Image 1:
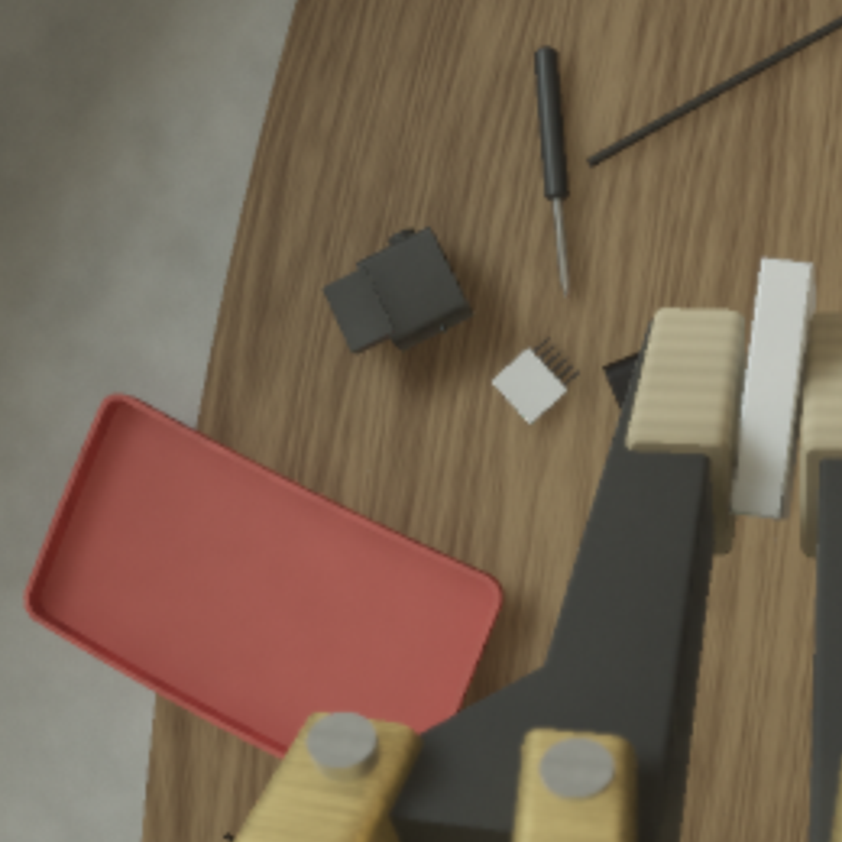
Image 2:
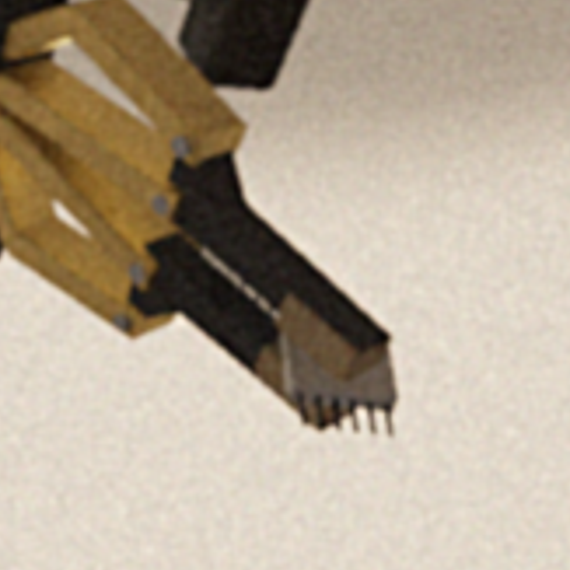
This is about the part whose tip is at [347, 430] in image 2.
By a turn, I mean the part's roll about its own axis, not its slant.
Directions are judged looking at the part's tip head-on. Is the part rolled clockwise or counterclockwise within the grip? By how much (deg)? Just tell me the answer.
counterclockwise, 6°

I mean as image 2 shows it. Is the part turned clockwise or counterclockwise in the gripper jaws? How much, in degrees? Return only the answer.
counterclockwise, 6°

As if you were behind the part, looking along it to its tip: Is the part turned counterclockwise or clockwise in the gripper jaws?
clockwise
